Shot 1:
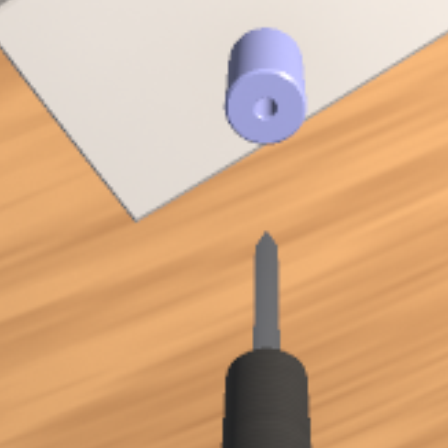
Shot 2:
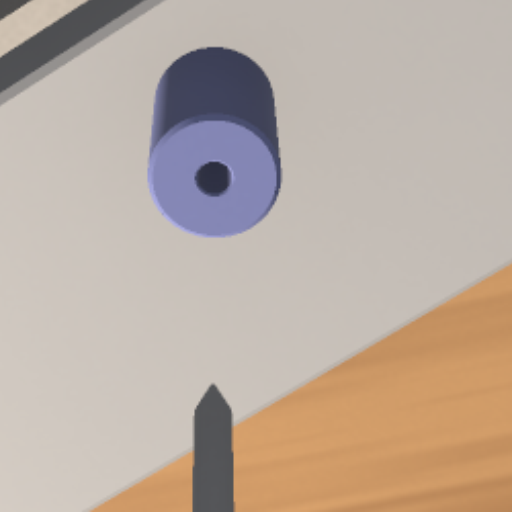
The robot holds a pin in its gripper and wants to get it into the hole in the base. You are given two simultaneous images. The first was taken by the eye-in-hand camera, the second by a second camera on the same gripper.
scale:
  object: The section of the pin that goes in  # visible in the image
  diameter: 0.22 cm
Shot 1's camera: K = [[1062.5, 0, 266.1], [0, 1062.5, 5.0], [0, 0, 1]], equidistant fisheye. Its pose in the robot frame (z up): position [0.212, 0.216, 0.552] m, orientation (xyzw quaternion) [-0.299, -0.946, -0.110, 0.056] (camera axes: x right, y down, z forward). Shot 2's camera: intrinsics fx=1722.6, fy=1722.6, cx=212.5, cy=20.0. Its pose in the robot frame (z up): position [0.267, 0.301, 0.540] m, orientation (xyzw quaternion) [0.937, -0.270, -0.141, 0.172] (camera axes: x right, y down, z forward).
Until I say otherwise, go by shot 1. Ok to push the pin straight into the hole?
Yes. It's lined up and straight, so push it straight in.

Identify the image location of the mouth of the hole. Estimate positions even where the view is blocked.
(265, 108)

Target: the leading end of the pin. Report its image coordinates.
(266, 232)

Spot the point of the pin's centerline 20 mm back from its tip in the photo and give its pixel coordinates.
(266, 350)

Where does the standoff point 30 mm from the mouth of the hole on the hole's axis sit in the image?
(265, 222)

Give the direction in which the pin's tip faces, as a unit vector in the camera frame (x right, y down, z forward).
[0.00, -0.29, 0.96]

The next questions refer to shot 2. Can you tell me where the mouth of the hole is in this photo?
(214, 178)

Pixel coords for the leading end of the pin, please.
(213, 386)

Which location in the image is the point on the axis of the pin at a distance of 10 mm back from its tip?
(213, 478)

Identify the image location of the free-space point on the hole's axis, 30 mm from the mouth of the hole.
(215, 368)

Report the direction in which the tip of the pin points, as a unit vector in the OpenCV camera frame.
[0.00, -0.30, 0.95]

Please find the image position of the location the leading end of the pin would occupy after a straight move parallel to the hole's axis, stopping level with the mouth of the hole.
(213, 178)

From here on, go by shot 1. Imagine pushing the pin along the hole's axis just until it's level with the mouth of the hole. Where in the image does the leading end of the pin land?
(266, 108)
